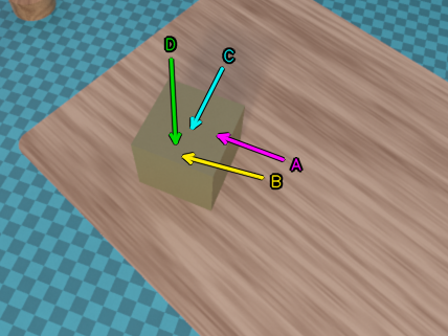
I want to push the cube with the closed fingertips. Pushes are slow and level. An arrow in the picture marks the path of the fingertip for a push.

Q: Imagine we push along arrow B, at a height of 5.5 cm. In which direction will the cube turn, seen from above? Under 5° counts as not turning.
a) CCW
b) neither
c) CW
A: c
